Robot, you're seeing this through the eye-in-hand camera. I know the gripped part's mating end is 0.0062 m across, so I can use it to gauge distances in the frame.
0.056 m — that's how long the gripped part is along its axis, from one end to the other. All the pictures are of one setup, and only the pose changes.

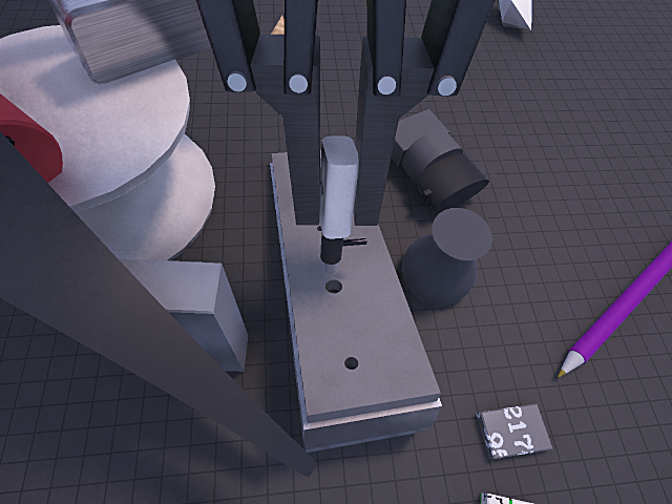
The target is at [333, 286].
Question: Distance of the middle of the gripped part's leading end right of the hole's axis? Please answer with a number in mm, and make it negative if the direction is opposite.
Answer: -1.9
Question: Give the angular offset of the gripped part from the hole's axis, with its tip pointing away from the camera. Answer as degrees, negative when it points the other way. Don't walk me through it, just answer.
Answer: 0
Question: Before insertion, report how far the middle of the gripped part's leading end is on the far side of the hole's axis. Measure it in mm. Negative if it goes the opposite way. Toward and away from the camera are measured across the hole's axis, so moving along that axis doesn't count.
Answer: 3.3
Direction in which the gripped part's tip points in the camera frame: [-0.07, 0.69, 0.72]
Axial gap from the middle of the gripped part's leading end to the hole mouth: 6.9 mm

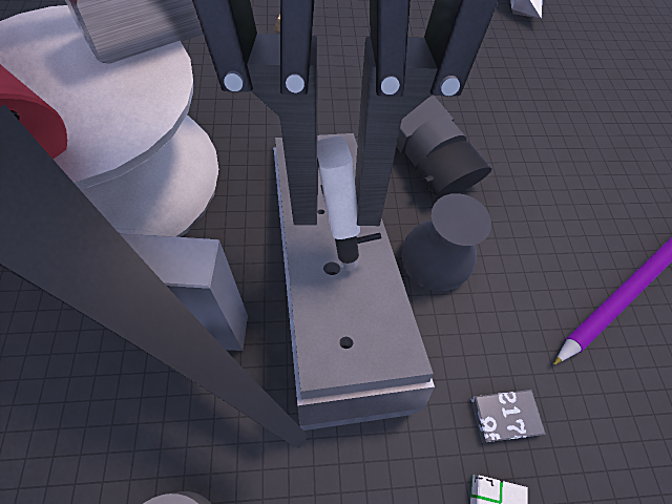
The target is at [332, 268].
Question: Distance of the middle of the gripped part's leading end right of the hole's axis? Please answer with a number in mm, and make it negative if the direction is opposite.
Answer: 7.5
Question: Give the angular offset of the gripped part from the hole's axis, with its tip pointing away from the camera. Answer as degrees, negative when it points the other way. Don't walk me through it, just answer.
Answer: 1
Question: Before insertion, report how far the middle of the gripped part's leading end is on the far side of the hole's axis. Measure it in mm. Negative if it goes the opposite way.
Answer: -1.9
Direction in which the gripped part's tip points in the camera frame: [0.12, 0.67, 0.74]
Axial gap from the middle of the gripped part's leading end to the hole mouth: 3.6 mm

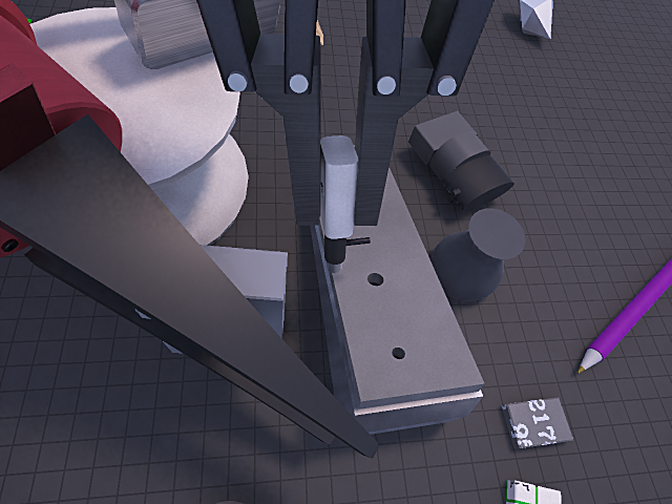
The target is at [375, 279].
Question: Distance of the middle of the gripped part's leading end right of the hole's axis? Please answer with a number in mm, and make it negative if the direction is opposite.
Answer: -17.5
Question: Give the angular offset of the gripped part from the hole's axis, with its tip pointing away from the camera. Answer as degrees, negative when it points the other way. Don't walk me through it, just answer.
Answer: 0
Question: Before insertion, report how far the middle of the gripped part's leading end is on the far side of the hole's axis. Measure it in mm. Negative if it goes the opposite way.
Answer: -5.3
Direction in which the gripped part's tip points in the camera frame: [-0.03, 0.69, 0.72]
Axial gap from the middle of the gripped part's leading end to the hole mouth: 7.8 mm

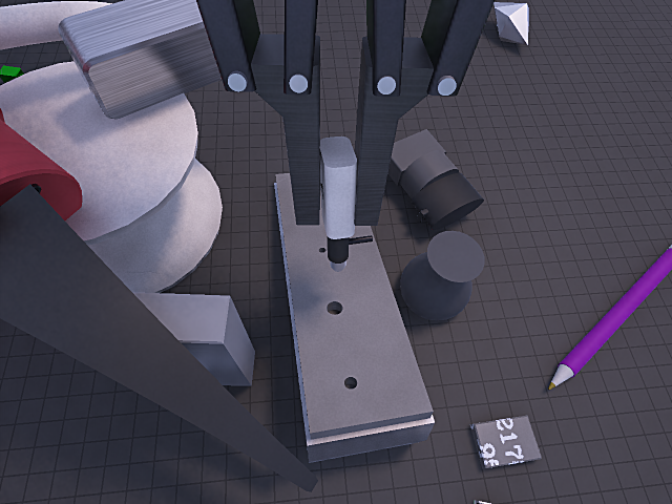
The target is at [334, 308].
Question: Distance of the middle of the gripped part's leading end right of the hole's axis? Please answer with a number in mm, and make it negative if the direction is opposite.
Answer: 1.1
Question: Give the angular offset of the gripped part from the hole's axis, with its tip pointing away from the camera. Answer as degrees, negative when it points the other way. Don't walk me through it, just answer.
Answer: 1
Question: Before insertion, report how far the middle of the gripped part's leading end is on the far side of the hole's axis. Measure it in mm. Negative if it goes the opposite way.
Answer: 4.2
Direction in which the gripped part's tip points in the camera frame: [0.01, 0.67, 0.74]
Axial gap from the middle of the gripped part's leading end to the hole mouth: 22.3 mm

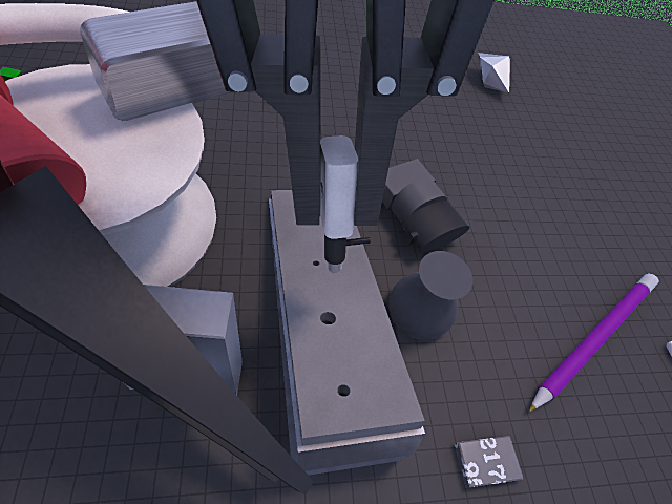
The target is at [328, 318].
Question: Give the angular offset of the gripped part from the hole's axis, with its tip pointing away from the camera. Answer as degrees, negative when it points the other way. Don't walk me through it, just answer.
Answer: 5
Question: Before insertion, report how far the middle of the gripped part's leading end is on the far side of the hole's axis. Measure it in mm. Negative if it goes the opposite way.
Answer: 2.9
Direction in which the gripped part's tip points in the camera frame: [-0.03, 0.69, 0.72]
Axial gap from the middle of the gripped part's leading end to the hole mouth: 27.7 mm

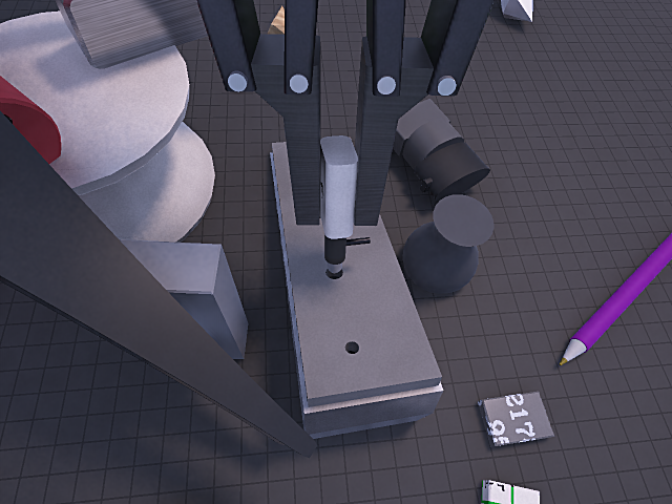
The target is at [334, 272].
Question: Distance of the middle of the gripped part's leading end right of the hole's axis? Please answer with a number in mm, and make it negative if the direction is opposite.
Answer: 0.0
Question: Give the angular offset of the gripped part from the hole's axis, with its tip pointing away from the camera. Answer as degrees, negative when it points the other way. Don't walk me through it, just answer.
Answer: 0
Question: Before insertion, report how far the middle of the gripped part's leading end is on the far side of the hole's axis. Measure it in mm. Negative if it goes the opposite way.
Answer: 0.0
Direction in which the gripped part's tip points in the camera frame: [-0.03, 0.69, 0.72]
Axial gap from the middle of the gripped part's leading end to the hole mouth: 2.0 mm
